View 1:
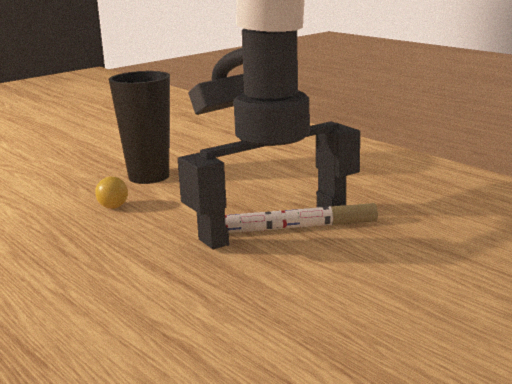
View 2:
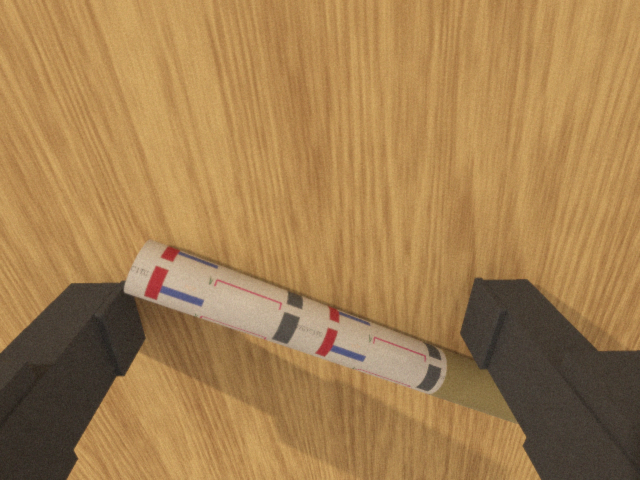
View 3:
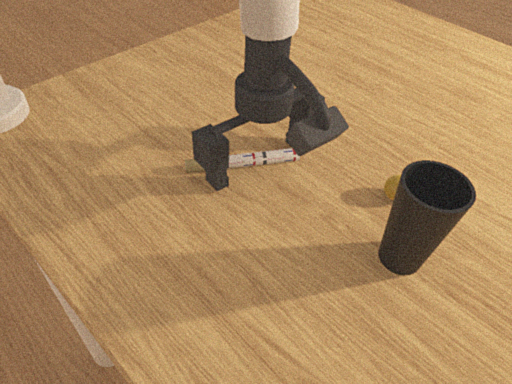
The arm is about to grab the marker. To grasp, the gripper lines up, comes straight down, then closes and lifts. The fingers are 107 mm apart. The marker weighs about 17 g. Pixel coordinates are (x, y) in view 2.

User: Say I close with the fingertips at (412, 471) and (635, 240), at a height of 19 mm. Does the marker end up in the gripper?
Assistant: No
